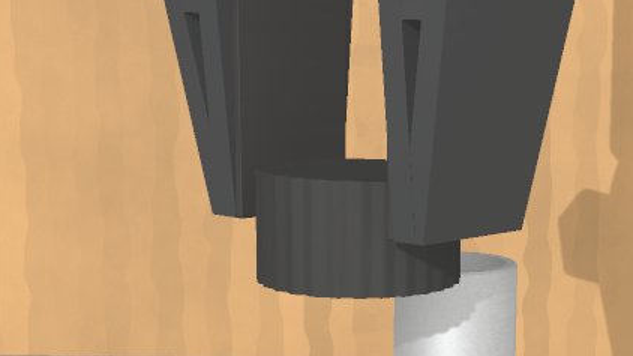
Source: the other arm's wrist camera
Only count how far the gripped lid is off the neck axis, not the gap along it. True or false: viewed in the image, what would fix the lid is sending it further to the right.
True

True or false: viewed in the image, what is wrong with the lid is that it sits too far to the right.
False

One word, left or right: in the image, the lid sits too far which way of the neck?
left

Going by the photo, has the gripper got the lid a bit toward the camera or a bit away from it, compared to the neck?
A bit toward the camera, 12.1 mm.

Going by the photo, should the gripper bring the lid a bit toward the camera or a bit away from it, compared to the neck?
A bit away from the camera, 12.1 mm.

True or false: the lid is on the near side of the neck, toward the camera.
True
